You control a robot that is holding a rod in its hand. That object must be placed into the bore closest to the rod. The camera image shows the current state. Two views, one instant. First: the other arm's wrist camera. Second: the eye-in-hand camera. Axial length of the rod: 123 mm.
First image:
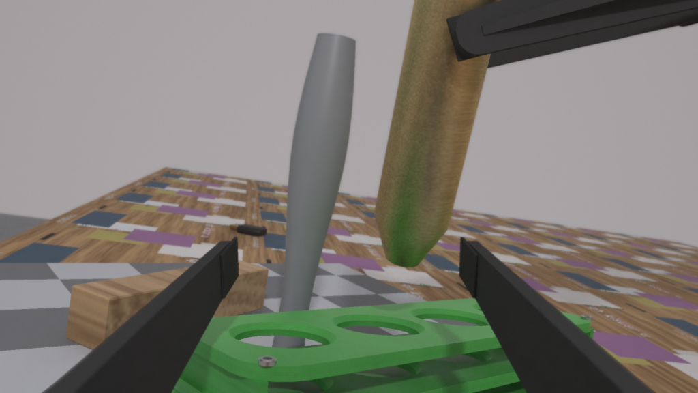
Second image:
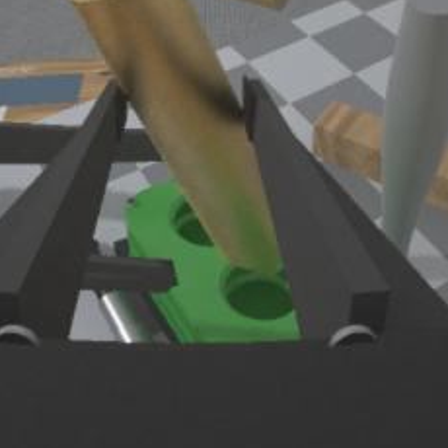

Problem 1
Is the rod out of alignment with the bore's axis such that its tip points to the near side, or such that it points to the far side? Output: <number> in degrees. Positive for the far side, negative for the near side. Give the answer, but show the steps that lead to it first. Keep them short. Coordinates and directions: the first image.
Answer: If it were straight, the rod would be seen about 85° from end-on
It's seen about 63° from end-on
Its tail end leans 85 - 63 = 22° to the near side, so its tip points to the far side
Answer: 22
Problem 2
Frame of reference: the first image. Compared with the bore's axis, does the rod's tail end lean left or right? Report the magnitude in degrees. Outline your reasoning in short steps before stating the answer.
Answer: Tip at (402, 258)
50 mm back along its center line: (430, 130)
If it were straight, that would be at (413, 125)
The difference has a component of 15.7 px right
At about 2.8 px/mm, that's 15.7 / 2.8 = 5.6 mm
Its tail end leans asin(5.6 / 50) = 6° that way, so its tip points left
Answer: 6° right
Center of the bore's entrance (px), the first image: (378, 324)
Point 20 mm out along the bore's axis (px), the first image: (382, 270)
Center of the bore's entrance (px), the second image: (263, 285)
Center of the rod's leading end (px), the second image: (269, 260)
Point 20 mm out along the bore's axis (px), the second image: (268, 253)
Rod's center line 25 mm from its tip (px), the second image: (247, 217)
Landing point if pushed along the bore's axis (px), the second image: (263, 300)
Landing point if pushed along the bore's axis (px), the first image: (397, 325)
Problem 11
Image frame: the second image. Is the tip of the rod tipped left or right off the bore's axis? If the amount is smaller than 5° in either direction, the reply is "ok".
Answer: Right
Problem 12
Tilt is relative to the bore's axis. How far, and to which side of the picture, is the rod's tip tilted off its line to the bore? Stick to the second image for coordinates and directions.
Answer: 22° to the right
